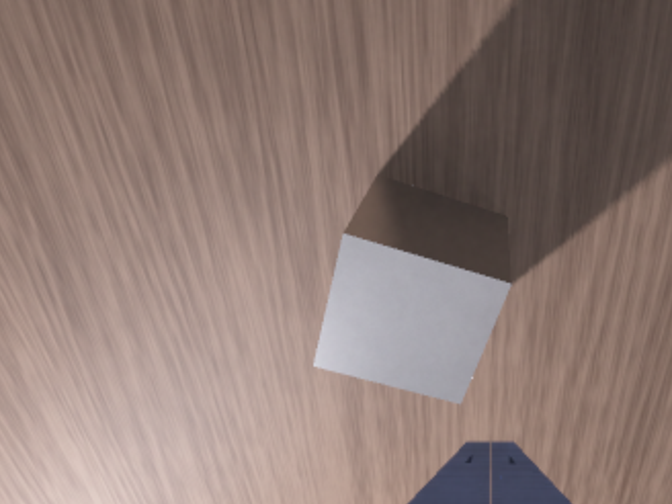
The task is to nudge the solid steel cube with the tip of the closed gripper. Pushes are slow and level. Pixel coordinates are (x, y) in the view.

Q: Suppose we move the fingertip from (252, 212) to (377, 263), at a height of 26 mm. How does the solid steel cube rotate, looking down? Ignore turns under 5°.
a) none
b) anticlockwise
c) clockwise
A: a
